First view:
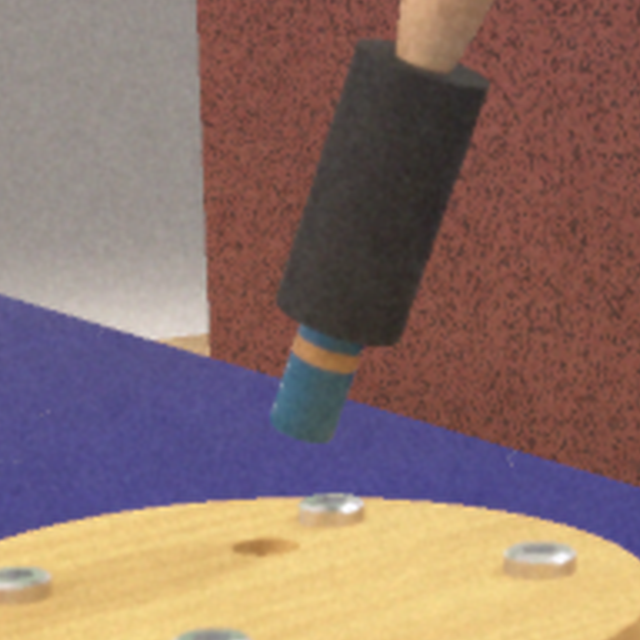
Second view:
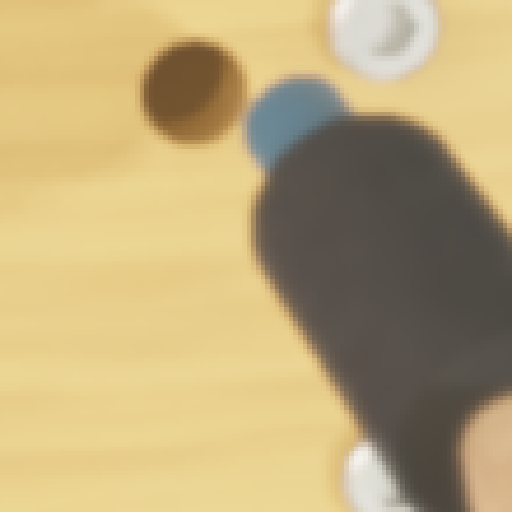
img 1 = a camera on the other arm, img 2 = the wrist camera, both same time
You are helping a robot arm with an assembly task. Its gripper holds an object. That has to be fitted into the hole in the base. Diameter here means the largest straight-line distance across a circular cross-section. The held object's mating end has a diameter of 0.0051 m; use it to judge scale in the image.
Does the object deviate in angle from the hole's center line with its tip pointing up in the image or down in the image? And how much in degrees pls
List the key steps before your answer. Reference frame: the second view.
Tip at (293, 121)
20 mm back along its center line: (438, 331)
If it were straight, that would be at (367, 188)
The difference has a component of 147.9 px down in the image
At about 23.75 px/mm, that's 147.9 / 23.75 = 6.2 mm
Its rear end leans asin(6.2 / 20) = 18° that way, so its tip points up in the image
Answer: up, 18°
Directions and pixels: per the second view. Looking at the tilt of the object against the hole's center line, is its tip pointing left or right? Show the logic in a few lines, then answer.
Tip at (293, 121)
20 mm back along its center line: (438, 331)
If it were straight, that would be at (367, 188)
The difference has a component of 82.6 px right
At about 24.06 px/mm, that's 82.6 / 24.06 = 3.4 mm
Its rear end leans asin(3.4 / 20) = 10° that way, so its tip points left
Answer: left
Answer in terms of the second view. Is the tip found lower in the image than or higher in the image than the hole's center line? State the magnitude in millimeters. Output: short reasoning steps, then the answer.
Tip at (293, 121), hole at (194, 92)
Gap along the axis ≈ 8.7 mm
Pushed straight in, it lands at (266, 96)
Its miss has a component of 3.5 px down in the image
Scale that way ≈ 20.39 px/mm
Offset = 3.5 / 20.39 = 0.2 mm
Answer: lower, 0.2 mm
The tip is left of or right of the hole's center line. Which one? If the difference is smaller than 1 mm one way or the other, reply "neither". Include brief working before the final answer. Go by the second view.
Tip at (293, 121), hole at (194, 92)
Gap along the axis ≈ 8.7 mm
Pushed straight in, it lands at (266, 96)
Its miss has a component of 72.4 px right
Scale that way ≈ 20.43 px/mm
Offset = 72.4 / 20.43 = 3.5 mm
Answer: right
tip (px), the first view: (300, 429)
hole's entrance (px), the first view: (265, 547)
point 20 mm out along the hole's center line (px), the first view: (257, 287)
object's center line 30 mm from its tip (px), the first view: (428, 47)
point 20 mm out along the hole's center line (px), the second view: (251, 153)
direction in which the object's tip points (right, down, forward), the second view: [-0.17, -0.52, 0.83]
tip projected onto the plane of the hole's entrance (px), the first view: (303, 539)
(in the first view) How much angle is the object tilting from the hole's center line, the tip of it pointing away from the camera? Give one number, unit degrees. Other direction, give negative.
9
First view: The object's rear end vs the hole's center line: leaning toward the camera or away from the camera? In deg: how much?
toward, 9°
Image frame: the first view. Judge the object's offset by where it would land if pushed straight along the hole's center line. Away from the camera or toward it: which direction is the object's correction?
Toward the camera.
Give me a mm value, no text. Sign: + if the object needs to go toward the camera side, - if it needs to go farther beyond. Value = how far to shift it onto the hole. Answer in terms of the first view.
2.0
